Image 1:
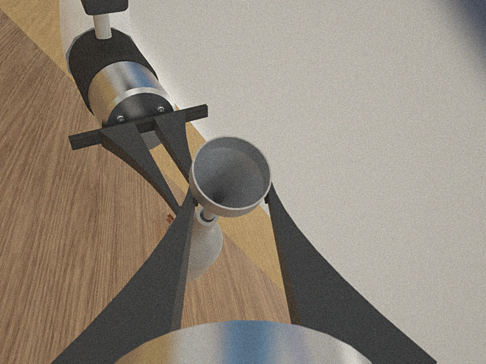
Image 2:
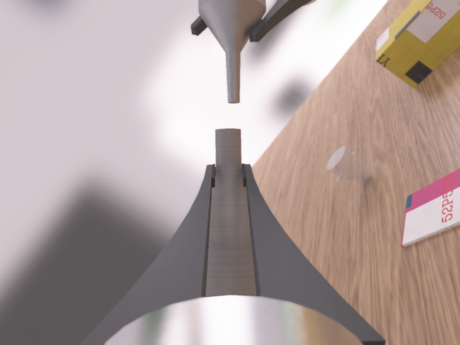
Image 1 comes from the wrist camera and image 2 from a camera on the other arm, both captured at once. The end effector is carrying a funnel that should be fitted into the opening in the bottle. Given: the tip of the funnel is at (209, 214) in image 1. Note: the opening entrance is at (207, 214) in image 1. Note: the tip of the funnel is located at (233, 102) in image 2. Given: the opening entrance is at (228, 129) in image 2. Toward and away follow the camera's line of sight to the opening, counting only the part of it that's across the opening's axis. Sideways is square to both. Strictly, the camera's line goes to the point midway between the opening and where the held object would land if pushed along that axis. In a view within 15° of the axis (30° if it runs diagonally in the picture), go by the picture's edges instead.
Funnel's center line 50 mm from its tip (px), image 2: (232, 8)
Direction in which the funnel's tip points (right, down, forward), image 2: [0.02, 1.00, 0.02]
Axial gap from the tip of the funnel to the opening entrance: 14.5 mm
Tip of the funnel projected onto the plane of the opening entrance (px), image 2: (234, 130)
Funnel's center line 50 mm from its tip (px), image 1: (228, 178)
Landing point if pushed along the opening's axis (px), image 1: (204, 222)

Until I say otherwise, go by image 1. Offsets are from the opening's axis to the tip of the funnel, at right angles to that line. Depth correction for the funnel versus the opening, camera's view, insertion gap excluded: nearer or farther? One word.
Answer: farther

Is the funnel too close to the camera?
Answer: Yes.
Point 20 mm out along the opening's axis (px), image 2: (227, 91)
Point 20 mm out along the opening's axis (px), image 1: (213, 203)
